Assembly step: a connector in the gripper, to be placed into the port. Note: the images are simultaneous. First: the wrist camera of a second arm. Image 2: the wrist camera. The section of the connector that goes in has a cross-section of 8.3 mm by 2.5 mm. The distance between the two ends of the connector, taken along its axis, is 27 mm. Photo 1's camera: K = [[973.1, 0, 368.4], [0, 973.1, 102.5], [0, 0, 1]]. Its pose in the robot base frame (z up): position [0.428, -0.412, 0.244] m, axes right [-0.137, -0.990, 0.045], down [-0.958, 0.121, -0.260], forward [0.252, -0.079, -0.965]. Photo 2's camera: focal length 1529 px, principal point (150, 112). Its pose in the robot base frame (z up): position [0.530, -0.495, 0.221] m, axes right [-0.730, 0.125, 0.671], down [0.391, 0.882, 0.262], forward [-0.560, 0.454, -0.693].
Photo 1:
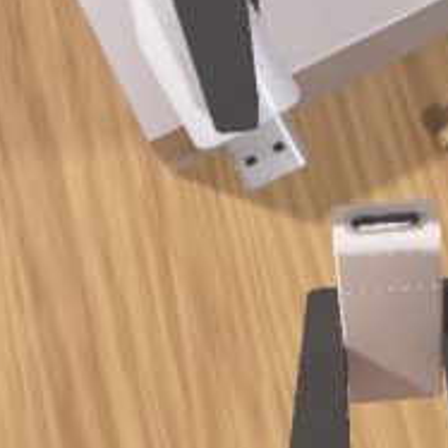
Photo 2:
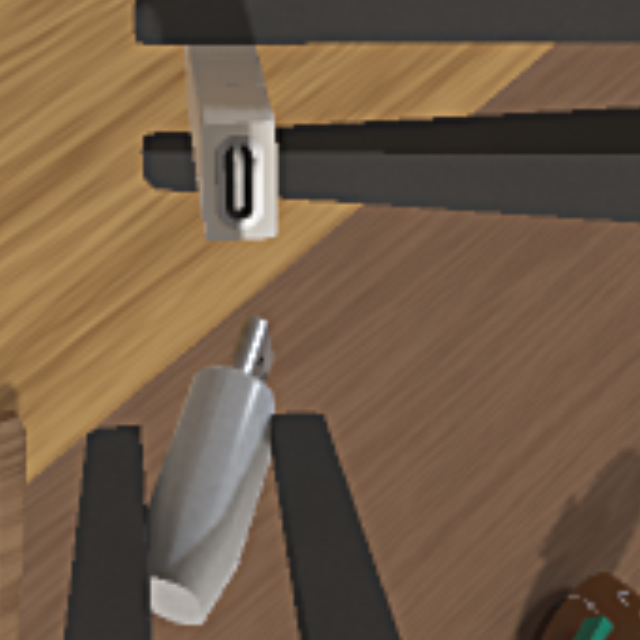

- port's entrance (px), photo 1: (385, 220)
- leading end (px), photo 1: (280, 175)
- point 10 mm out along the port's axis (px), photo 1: (381, 156)
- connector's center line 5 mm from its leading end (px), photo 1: (259, 138)
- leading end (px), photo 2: (259, 338)
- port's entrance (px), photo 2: (239, 182)
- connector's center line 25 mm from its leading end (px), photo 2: (177, 584)
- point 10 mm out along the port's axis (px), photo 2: (249, 237)
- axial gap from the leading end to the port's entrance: 9.0 mm
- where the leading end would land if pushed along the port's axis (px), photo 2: (249, 285)
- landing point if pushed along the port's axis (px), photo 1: (287, 233)

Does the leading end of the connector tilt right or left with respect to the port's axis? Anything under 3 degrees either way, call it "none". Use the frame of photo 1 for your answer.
right

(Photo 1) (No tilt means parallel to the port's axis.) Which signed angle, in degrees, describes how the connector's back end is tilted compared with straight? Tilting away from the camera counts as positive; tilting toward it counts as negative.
+25°

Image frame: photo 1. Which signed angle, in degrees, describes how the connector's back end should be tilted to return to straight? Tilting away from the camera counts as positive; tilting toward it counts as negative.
-25°
